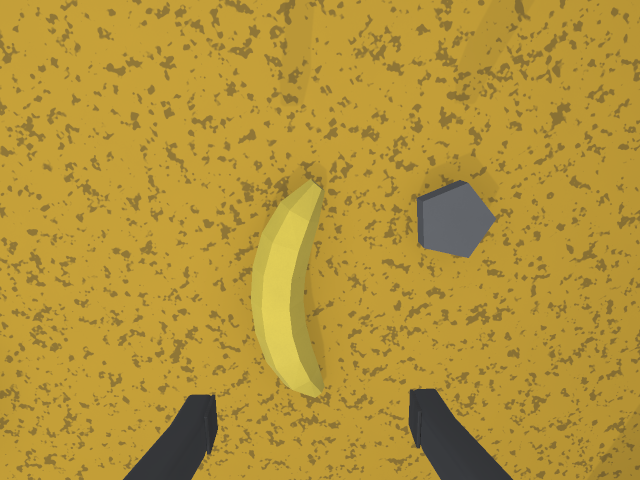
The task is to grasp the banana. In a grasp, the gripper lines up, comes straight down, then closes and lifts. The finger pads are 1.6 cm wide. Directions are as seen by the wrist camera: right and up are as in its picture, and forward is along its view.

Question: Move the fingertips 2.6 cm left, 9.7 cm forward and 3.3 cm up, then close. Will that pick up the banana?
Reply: Yes
